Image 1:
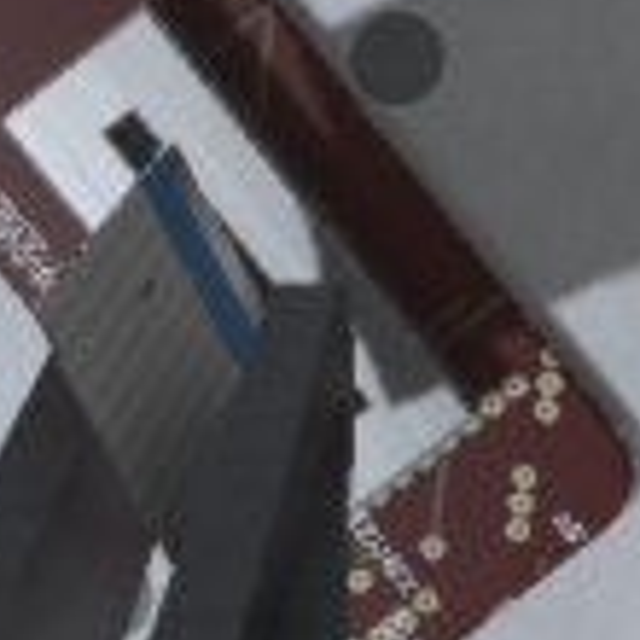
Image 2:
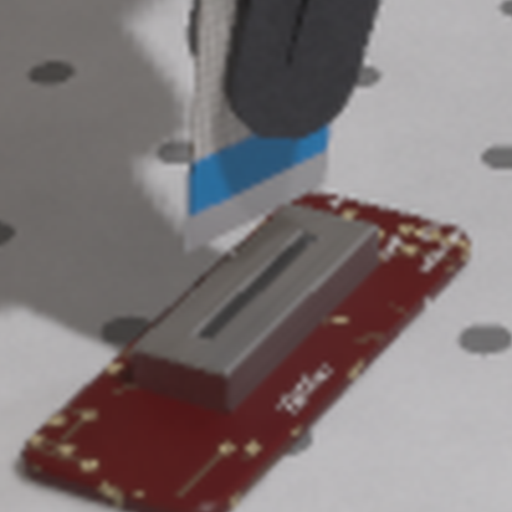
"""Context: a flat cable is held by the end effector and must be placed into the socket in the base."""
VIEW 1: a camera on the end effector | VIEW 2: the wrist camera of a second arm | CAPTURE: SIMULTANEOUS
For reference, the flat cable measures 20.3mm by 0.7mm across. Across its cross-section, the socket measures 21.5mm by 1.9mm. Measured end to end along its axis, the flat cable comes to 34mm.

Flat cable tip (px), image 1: (255, 302)
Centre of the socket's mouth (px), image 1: (237, 269)
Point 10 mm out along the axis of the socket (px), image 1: (215, 296)
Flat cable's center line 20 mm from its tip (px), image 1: (195, 409)
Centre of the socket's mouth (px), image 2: (257, 282)
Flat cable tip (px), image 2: (256, 215)
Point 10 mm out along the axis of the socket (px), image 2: (252, 197)
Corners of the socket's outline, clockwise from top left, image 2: (194, 333), (302, 230), (318, 234), (210, 337)
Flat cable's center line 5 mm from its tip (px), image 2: (259, 172)
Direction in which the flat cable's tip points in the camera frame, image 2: [-0.10, 0.83, 0.55]
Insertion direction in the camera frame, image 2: [0.02, 0.82, 0.57]
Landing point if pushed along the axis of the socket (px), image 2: (259, 272)
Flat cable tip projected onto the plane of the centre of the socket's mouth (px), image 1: (268, 284)
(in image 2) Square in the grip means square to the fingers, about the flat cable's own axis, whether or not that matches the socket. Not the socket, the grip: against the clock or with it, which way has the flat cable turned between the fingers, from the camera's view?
against
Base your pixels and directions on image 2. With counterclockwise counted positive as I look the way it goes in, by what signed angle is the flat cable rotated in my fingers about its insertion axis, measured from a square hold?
26°
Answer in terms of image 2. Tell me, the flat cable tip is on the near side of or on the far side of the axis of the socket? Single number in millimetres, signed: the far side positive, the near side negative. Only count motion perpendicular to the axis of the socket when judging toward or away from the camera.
1.9
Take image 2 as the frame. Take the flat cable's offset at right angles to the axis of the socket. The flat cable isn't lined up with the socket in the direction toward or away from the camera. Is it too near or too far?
Too far
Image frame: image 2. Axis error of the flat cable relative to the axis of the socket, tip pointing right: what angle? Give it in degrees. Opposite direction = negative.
-7
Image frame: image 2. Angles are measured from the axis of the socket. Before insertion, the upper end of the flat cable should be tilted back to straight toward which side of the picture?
Left
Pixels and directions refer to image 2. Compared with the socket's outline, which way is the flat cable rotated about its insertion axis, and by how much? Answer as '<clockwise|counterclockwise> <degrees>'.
clockwise 12
